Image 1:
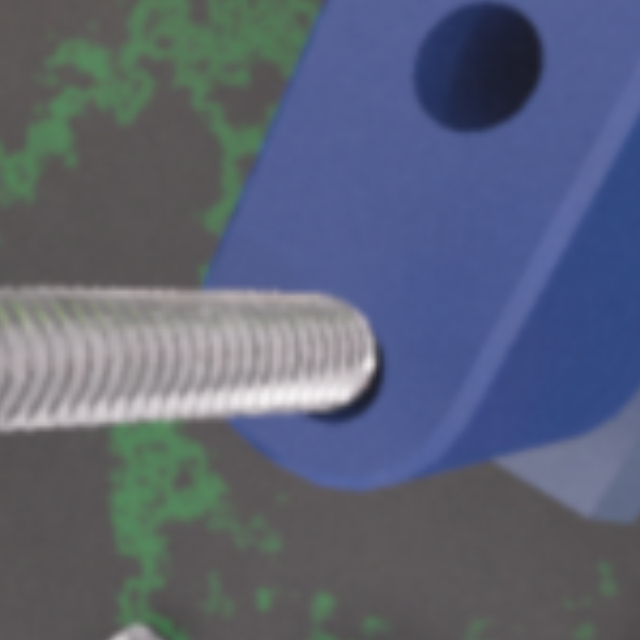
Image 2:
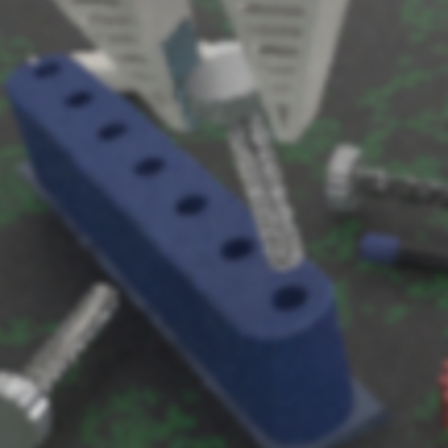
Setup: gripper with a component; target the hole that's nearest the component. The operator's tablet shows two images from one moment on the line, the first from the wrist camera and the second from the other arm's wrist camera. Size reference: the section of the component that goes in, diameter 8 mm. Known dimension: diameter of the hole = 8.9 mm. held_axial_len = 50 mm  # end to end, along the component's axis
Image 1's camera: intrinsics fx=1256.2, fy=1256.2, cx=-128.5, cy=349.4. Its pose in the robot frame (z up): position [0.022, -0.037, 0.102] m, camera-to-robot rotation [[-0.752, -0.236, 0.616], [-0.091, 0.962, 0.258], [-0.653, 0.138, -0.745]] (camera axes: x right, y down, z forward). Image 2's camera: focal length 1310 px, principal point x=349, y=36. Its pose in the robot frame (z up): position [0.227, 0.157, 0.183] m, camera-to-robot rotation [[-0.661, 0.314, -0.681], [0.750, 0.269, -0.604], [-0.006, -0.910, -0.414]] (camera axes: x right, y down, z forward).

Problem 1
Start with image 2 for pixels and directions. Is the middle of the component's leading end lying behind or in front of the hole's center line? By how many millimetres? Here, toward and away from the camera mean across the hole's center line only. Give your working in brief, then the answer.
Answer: Image 2: leading end at x=286, y=258, hole at x=289, y=297
Image 1: leading end at x=324, y=351, hole at x=329, y=365
Let g be the gap along the axis, d the offset away from image 2's camera, and s the offset to the right in image 2
s ≈ 1.2 mm
In image 2 it looks 8.4 mm out along the axis: 0.76 g + 0.64 d = 8.4
In image 1 it looks 0.2 mm out along the axis: 0.5 g - 0.75 d - 0.43 s = 0.2
Solving: g = 7.6 mm, d = 4.1 mm
Final answer: Behind, 4.1 mm
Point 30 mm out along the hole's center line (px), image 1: x=66, y=397
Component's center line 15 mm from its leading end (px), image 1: x=186, y=354
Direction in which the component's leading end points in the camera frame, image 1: [0.79, -0.01, 0.61]
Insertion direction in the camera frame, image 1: [0.76, -0.06, 0.64]
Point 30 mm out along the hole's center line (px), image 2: x=265, y=190
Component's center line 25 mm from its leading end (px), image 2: x=259, y=171
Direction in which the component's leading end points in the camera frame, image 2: [0.21, 0.84, 0.51]
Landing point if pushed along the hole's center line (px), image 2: x=292, y=284
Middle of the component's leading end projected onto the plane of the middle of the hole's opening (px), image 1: x=379, y=345

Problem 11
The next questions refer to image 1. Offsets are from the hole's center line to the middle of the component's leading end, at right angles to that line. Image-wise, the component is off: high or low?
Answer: High
